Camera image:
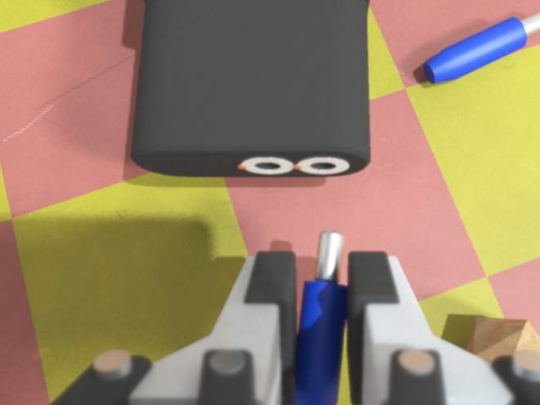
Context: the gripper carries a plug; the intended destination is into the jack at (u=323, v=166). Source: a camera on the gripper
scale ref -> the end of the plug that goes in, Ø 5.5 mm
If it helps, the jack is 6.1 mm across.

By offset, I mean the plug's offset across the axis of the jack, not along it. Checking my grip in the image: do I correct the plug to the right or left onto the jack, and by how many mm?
Left, 2.0 mm

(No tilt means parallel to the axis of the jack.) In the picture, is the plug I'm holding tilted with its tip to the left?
No

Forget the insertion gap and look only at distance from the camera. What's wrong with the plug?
Too close to the camera.

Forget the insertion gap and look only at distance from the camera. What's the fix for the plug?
Move it away from the camera.
